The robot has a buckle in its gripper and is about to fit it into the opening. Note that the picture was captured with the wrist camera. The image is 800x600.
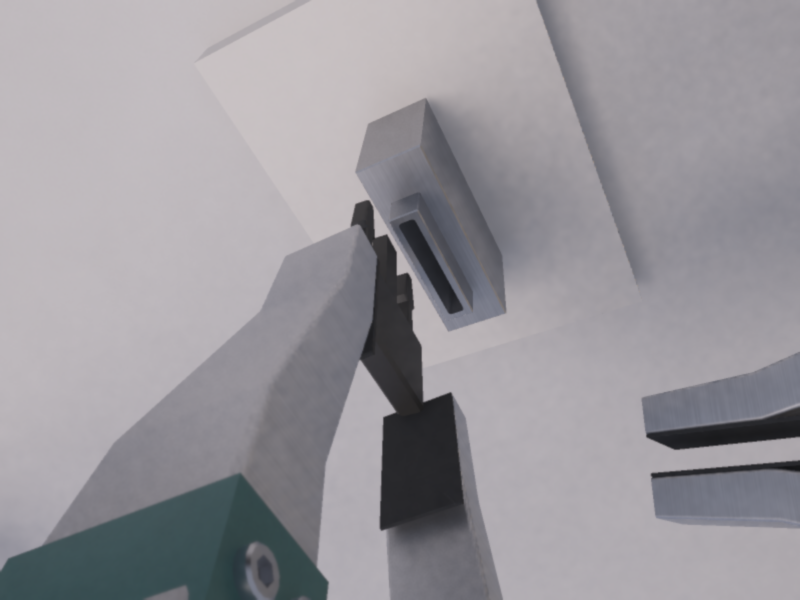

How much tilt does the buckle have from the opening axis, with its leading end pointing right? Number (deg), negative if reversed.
-5
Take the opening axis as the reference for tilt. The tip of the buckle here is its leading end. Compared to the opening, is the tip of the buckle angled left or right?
Left.
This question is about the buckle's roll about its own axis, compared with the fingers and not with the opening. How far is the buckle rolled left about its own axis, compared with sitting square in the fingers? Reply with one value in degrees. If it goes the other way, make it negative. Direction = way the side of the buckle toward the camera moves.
-4
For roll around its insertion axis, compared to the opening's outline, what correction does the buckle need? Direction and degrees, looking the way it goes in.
Counterclockwise 5°
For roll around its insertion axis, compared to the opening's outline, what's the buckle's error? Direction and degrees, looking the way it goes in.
Clockwise 5°
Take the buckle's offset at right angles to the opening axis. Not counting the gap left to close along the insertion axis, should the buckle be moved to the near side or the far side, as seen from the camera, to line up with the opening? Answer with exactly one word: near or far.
far
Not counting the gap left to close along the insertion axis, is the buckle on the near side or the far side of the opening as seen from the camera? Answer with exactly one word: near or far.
near
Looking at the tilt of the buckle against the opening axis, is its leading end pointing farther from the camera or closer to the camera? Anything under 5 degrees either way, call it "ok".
closer
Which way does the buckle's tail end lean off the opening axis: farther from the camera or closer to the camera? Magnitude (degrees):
farther, 6 degrees
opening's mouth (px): (432, 269)
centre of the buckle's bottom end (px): (384, 244)
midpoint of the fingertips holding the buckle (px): (381, 344)
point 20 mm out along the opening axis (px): (430, 309)
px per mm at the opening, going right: 3.2
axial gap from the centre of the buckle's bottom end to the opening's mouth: 0.62 cm
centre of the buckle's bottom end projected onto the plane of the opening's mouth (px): (386, 232)
